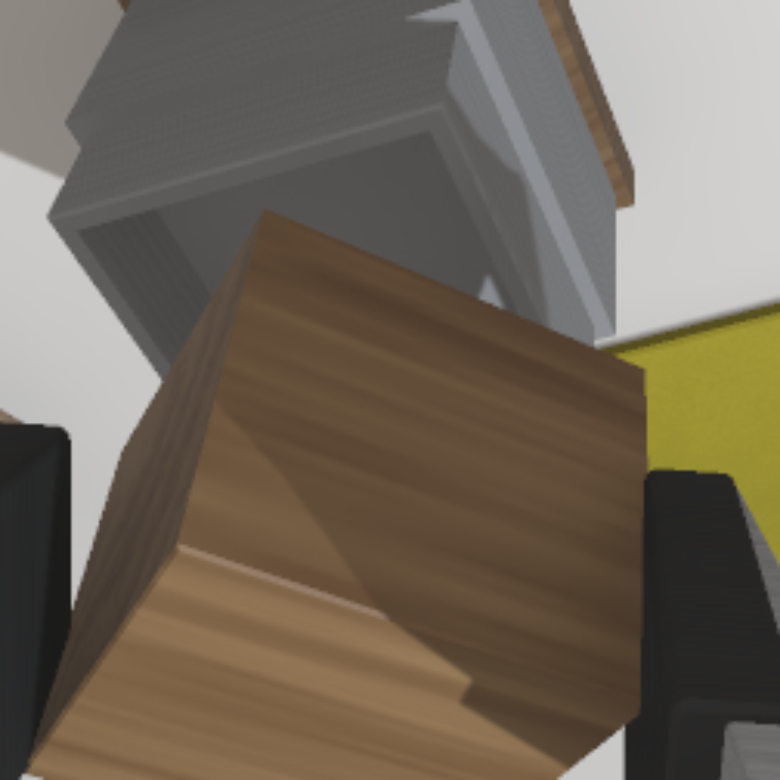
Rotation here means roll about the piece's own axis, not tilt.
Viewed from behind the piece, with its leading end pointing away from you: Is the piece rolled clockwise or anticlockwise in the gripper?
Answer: clockwise
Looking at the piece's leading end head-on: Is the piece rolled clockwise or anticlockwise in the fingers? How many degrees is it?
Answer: 27.8 degrees anticlockwise
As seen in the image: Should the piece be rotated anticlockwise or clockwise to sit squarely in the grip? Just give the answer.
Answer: anticlockwise
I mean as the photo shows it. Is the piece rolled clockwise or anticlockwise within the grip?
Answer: clockwise
